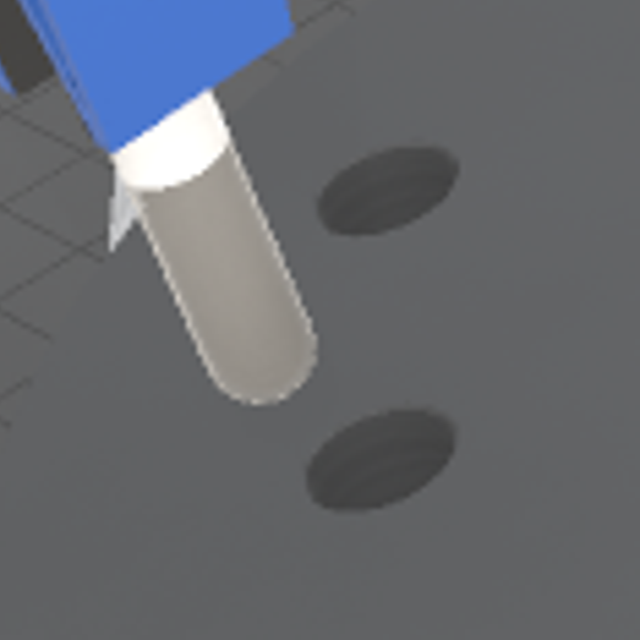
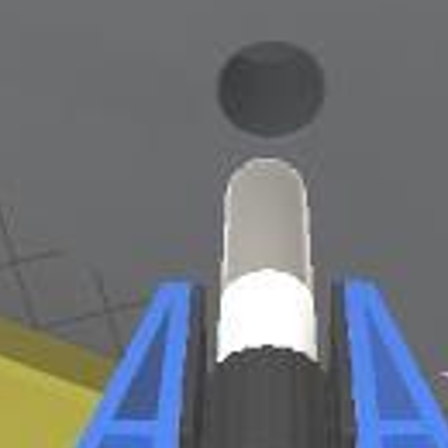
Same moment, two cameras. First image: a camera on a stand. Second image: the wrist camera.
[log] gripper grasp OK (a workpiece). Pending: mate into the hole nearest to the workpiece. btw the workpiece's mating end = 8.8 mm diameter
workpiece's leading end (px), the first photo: x=278, y=390
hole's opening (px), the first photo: x=378, y=457
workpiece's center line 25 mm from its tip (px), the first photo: x=167, y=139
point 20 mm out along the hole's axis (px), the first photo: x=299, y=263
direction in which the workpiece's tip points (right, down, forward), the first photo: [0.28, 0.80, 0.53]
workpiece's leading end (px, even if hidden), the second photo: x=266, y=177
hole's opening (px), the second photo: x=271, y=92
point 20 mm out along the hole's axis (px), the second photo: x=277, y=181
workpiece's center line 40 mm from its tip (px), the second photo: x=267, y=427
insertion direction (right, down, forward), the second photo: [-0.01, -0.44, 0.90]
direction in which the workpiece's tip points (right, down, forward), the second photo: [0.01, -0.44, 0.90]
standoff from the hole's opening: 10.5 mm
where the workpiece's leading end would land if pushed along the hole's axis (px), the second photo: x=263, y=132
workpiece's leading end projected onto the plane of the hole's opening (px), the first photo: x=319, y=490
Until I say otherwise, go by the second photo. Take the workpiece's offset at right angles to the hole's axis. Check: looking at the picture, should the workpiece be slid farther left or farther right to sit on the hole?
Farther right
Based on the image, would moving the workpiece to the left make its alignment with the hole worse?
Yes
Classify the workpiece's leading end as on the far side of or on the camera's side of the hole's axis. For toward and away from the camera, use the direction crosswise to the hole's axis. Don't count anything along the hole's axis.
far side
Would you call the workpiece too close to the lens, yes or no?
No
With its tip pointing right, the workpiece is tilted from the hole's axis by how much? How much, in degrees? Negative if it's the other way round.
1
